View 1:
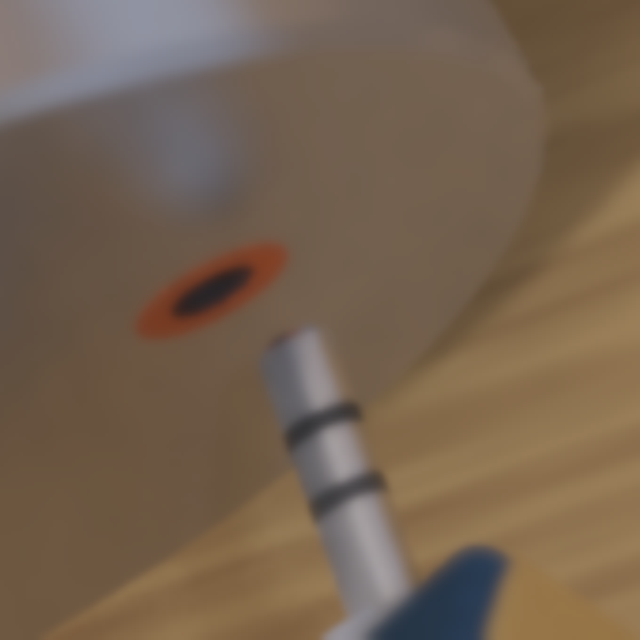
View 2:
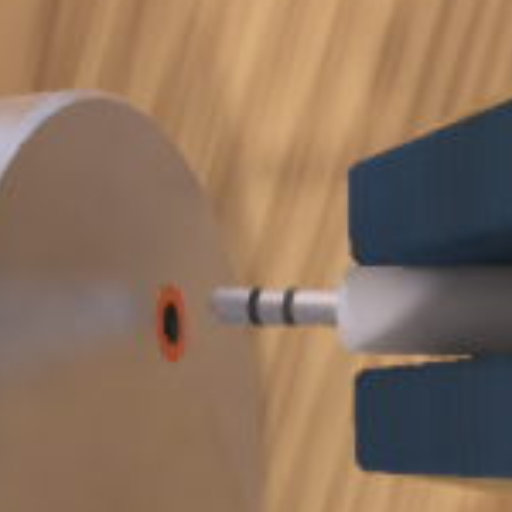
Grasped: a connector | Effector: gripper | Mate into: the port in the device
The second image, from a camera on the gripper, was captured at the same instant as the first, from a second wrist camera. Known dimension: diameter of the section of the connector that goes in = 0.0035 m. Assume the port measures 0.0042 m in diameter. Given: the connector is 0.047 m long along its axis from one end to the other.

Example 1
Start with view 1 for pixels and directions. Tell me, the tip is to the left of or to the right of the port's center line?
Right

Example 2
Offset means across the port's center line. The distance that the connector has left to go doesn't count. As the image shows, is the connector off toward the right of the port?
Yes

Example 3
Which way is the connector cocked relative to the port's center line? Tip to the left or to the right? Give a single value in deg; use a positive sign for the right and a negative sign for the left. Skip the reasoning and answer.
6

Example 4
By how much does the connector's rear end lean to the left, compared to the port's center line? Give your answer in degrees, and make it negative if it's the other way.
6

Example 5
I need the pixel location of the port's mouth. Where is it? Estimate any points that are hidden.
[212, 291]

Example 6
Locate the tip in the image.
[291, 339]

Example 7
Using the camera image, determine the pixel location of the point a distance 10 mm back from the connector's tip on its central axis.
[363, 537]

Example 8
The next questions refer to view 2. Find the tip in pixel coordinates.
[215, 305]

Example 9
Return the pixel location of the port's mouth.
[171, 323]

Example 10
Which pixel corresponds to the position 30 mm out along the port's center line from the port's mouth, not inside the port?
[481, 306]

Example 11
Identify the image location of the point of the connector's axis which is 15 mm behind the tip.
[362, 308]

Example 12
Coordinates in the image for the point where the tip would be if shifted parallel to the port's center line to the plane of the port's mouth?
[176, 308]

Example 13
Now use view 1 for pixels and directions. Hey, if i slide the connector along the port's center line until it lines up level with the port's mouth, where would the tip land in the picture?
[255, 267]
